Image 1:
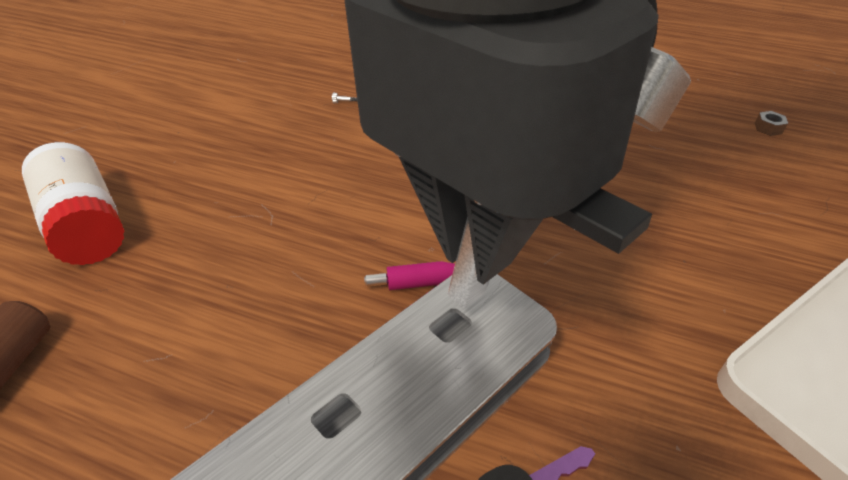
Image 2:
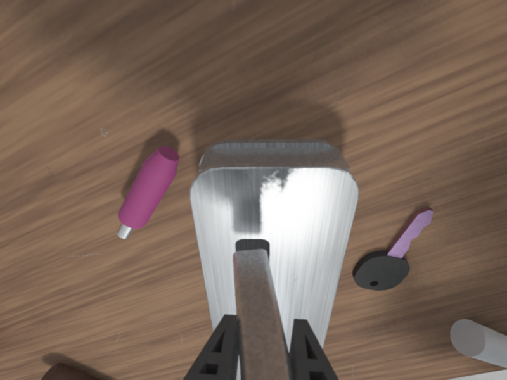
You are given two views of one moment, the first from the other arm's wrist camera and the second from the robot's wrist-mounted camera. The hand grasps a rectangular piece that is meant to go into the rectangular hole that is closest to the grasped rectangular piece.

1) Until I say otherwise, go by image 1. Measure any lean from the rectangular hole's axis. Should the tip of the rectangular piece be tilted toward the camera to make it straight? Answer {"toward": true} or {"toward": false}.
{"toward": true}

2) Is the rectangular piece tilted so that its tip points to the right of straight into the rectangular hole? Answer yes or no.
no

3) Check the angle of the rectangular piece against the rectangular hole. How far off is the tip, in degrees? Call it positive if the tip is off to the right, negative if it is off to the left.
-7°

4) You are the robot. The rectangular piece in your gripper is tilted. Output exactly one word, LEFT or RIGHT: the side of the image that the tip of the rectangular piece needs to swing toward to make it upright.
RIGHT

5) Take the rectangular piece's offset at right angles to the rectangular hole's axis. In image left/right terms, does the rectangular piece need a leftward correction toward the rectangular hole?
Yes

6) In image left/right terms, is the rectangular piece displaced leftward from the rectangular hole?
No

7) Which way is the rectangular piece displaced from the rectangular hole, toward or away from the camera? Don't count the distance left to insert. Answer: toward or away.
away

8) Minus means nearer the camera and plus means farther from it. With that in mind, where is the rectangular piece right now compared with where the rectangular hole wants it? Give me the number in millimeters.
+7 mm
